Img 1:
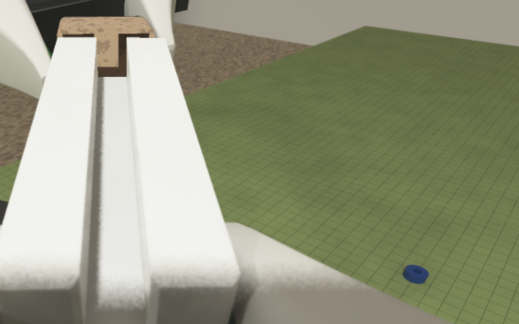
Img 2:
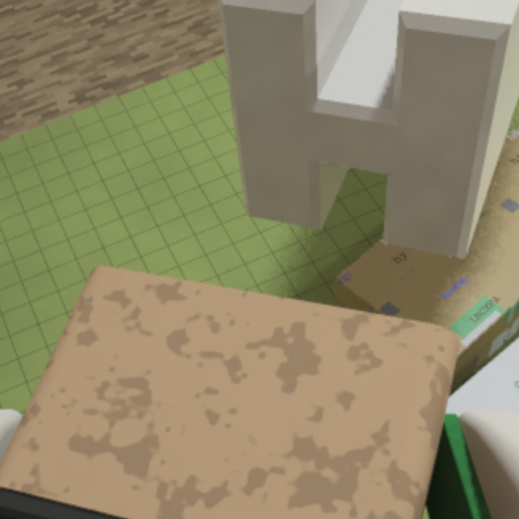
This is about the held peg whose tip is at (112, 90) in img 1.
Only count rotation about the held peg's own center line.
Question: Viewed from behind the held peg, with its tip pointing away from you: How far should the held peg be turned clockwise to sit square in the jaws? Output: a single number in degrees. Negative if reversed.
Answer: 0

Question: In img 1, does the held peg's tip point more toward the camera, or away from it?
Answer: Away
